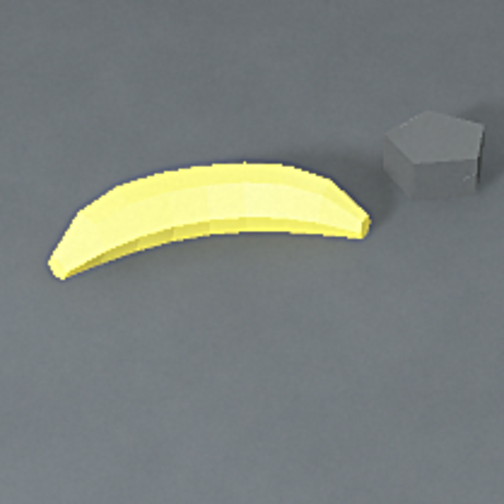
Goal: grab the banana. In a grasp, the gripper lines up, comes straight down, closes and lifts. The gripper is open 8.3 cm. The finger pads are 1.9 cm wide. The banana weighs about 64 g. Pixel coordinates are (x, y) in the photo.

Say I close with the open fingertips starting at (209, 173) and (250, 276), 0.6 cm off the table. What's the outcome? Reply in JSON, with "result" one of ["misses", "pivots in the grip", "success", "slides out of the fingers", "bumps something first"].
{"result": "success"}
